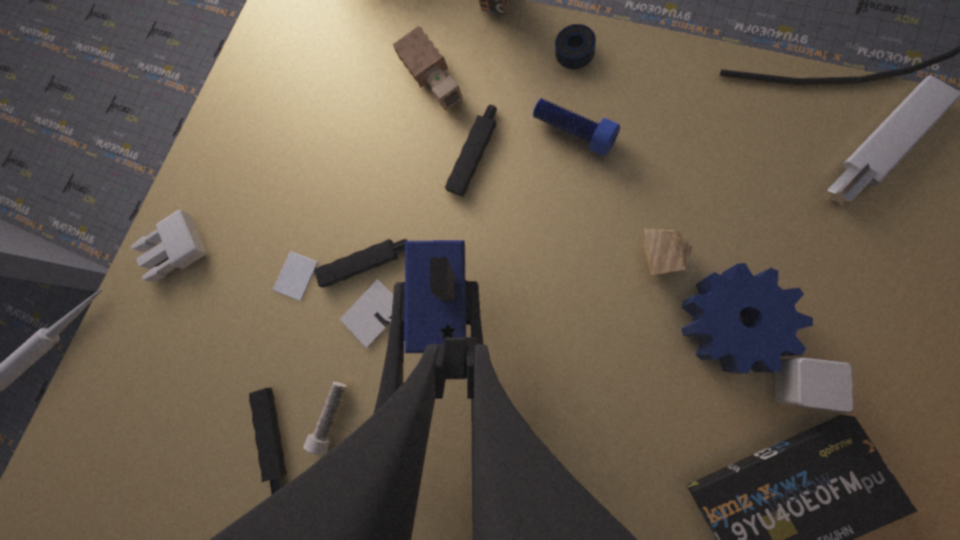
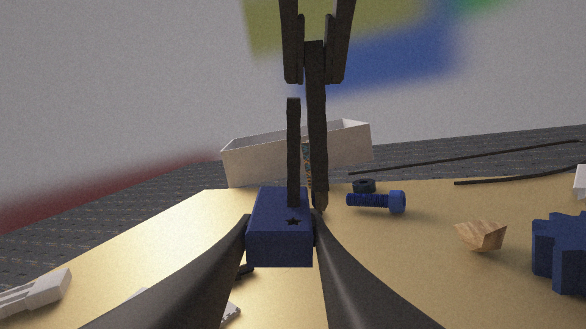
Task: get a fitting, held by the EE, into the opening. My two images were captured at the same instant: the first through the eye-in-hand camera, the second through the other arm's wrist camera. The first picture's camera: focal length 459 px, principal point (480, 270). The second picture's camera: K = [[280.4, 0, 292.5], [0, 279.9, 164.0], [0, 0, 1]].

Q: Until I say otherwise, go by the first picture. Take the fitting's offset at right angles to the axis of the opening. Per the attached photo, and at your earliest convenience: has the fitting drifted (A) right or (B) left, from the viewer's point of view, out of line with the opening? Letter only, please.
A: A
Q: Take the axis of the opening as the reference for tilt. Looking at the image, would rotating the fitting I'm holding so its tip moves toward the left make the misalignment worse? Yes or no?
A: No
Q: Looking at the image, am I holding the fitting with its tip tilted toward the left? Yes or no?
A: No
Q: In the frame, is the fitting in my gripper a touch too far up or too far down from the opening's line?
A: down
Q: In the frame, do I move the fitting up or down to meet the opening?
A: up
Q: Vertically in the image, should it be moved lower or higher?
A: Higher
